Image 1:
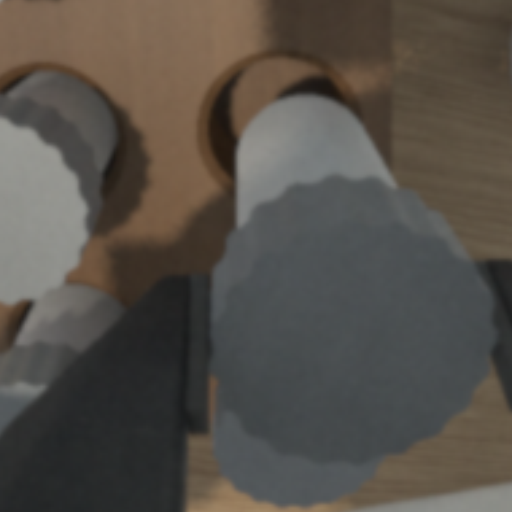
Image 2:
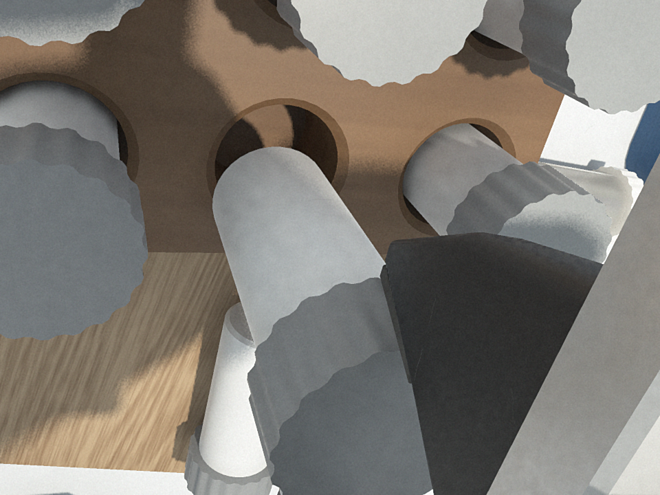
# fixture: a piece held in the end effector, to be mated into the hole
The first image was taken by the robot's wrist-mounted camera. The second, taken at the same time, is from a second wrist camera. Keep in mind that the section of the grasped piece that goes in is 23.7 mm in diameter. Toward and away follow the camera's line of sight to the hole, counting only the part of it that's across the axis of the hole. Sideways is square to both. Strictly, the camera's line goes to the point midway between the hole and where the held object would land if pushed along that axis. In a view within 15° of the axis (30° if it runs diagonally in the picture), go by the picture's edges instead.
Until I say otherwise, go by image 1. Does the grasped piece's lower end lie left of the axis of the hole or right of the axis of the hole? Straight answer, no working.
right
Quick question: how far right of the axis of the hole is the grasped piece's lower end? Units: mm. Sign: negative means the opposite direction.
3
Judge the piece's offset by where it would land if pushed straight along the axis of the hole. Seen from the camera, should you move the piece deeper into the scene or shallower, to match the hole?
Shallower
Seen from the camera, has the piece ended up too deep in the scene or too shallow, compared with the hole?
Too deep
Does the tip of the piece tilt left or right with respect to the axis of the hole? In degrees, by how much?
0.0°
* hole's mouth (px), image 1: (280, 132)
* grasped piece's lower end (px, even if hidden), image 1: (303, 159)
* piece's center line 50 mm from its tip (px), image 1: (339, 292)
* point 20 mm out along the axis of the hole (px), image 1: (287, 166)
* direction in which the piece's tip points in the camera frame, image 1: [-0.07, -0.28, 0.96]
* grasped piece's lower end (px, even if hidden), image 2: (270, 199)
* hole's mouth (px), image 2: (280, 169)
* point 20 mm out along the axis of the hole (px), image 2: (305, 214)
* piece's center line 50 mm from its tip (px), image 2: (351, 364)
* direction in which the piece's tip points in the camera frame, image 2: [-0.30, -0.52, 0.80]
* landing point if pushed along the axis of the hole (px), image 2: (262, 184)
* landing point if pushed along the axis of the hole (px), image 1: (300, 147)
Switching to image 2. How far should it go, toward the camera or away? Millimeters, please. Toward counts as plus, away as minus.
+1 mm
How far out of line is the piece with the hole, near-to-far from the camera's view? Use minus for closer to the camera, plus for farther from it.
+1 mm
